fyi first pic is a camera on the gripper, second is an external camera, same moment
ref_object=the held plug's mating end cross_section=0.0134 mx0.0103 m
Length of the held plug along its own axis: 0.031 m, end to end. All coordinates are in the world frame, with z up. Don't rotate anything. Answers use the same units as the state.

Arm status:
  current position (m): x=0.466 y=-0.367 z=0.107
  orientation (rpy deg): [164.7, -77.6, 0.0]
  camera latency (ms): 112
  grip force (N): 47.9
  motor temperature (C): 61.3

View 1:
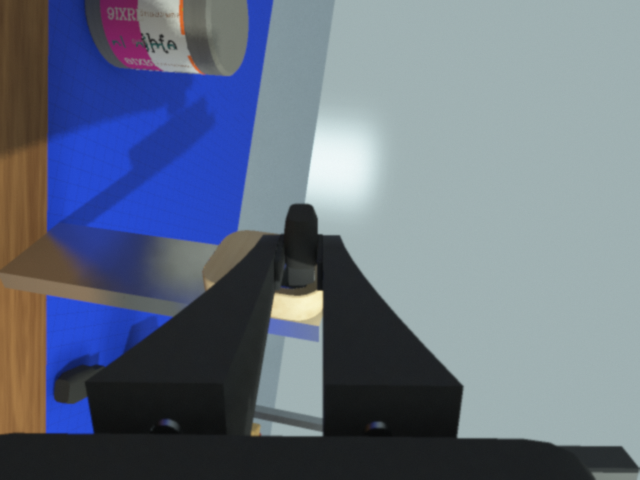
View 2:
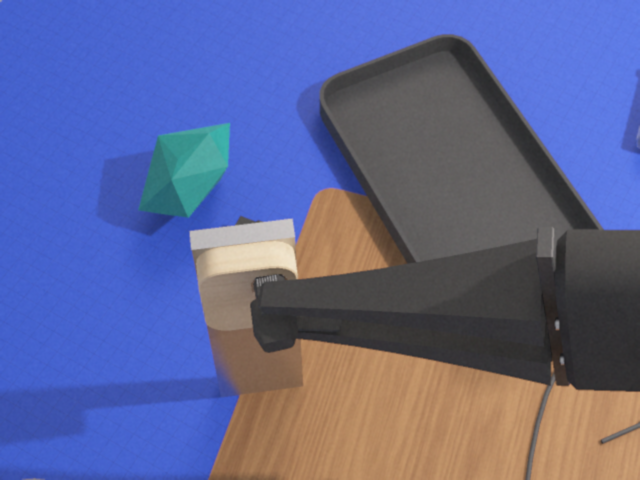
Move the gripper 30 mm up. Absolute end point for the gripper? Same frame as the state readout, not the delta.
x=0.466 y=-0.367 z=0.137
